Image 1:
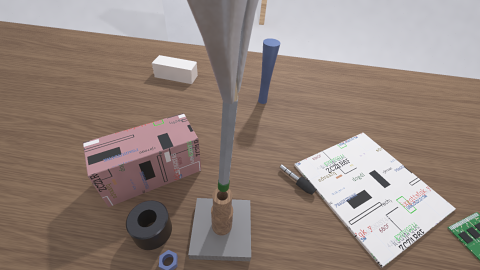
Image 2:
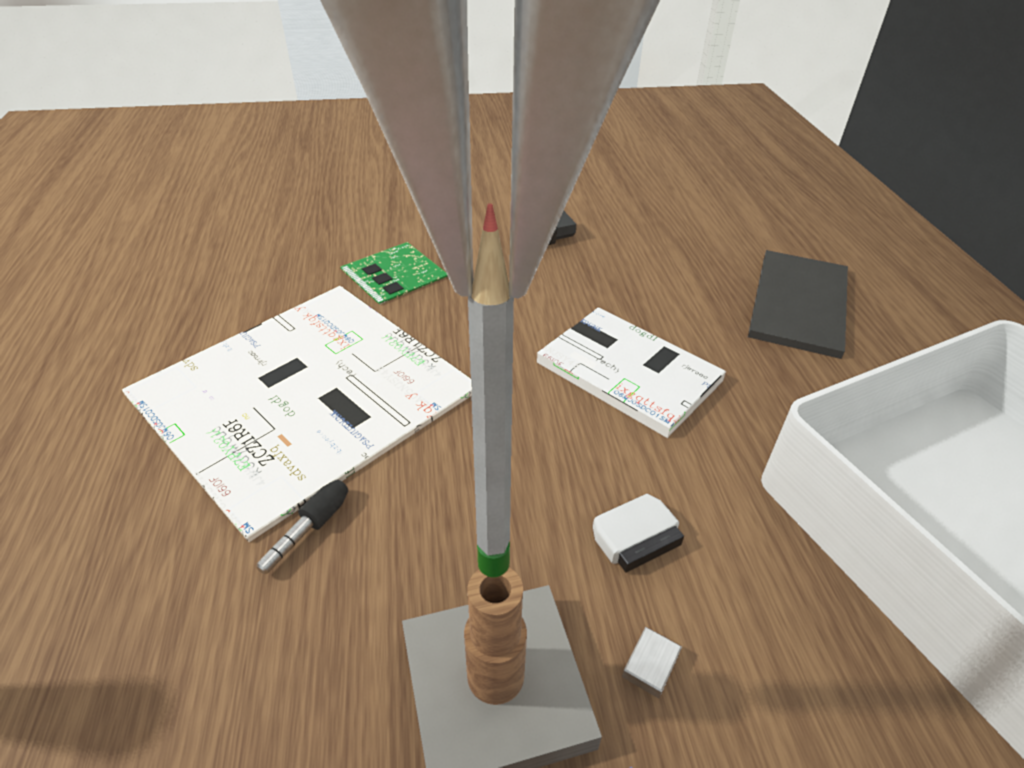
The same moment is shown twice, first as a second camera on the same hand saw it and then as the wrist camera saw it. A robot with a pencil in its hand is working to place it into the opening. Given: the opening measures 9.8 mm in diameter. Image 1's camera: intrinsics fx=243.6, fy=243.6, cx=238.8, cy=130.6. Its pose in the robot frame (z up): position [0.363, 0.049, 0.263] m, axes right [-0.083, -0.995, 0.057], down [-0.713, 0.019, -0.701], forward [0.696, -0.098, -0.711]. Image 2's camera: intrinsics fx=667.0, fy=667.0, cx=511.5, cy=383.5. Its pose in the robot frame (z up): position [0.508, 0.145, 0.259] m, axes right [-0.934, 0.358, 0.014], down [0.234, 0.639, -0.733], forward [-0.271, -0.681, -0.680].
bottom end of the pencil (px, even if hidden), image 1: (223, 187)
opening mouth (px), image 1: (222, 195)
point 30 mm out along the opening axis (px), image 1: (222, 175)
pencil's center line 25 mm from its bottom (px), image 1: (224, 170)
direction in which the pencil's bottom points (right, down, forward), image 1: [-0.09, 0.69, 0.71]
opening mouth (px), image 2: (495, 588)
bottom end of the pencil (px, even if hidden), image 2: (493, 565)
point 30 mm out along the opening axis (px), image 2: (494, 531)
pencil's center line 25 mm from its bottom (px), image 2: (493, 512)
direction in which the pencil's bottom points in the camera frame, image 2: [-0.01, 0.76, 0.65]
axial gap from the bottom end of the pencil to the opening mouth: 12.2 mm
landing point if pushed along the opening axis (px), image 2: (493, 587)
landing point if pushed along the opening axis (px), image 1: (223, 195)
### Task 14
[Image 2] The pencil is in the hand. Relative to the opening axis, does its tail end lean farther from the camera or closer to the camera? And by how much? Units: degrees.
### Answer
2° farther
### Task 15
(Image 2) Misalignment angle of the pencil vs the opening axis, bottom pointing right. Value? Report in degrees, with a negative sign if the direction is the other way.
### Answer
0
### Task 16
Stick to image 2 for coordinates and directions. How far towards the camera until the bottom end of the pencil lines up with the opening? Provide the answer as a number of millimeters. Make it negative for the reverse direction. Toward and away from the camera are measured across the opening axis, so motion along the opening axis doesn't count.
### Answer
+0.6
